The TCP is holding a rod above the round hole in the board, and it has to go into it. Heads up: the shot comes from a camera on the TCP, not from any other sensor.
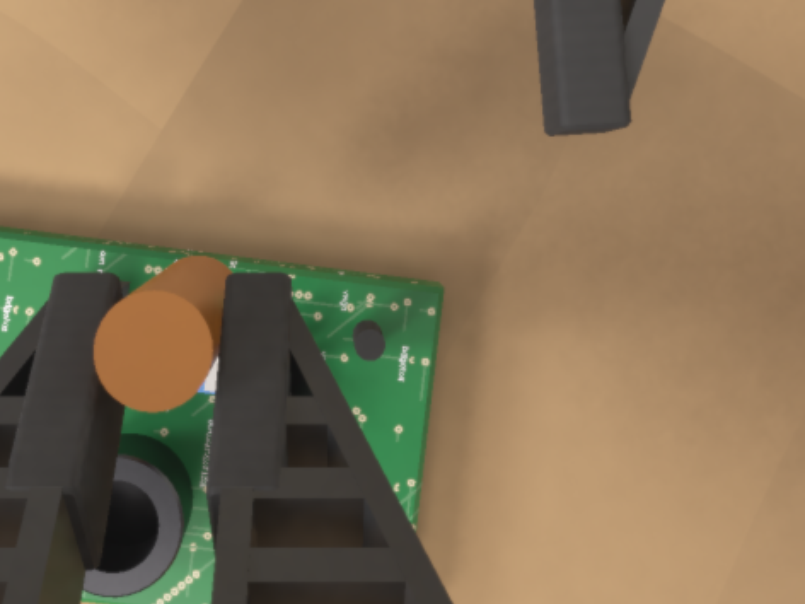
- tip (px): (197, 301)
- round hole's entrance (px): (113, 526)
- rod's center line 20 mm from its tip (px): (175, 325)
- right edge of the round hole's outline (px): (159, 526)
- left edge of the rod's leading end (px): (152, 301)
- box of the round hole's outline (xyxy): [68, 479, 159, 573]
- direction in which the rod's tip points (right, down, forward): [0.00, 0.09, 1.00]
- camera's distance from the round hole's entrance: 16.5 cm
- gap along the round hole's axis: 4.6 mm
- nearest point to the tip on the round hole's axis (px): (107, 538)
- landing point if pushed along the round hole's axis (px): (201, 296)

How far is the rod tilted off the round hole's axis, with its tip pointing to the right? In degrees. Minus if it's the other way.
0.7

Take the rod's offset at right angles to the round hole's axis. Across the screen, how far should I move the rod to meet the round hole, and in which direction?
11.1 mm to the left

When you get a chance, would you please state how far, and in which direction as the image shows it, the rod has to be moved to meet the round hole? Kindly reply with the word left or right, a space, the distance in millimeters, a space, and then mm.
left 11.1 mm

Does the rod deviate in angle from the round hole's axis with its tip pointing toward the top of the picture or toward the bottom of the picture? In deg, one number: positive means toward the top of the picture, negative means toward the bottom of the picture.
-0.2

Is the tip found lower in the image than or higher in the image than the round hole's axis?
higher
